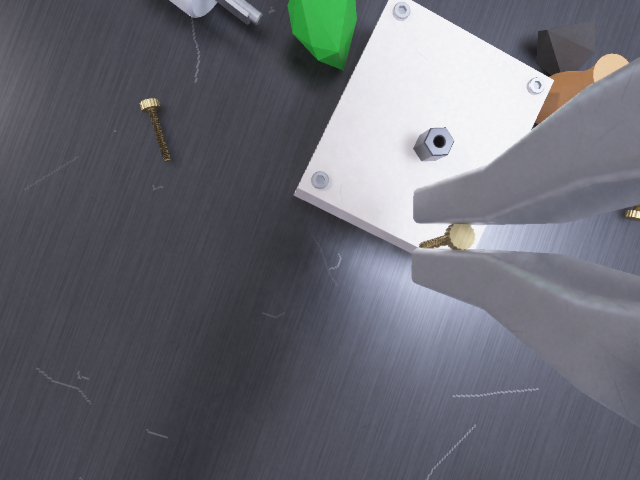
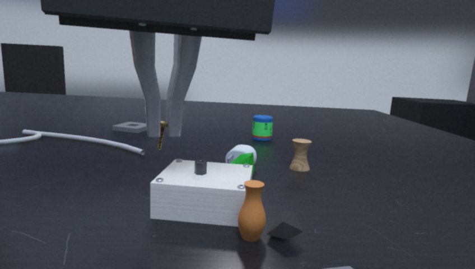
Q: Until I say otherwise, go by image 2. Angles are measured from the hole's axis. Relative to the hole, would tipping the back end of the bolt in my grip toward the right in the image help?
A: No

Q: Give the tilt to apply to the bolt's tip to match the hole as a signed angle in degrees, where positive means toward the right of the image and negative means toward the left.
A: +9°

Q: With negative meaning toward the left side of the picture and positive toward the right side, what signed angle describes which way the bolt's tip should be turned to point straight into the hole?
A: +9°

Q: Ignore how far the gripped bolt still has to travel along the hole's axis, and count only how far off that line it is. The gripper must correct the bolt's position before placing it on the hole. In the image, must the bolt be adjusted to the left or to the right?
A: To the right

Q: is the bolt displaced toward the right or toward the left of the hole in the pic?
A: toward the left

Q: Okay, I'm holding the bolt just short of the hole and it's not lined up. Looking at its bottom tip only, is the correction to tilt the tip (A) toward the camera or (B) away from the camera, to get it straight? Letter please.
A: A

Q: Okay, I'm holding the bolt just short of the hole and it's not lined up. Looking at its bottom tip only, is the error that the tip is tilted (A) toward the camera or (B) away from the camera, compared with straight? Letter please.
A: B

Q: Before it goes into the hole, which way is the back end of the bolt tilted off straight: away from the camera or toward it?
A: The back end is tilted 4° toward the camera.
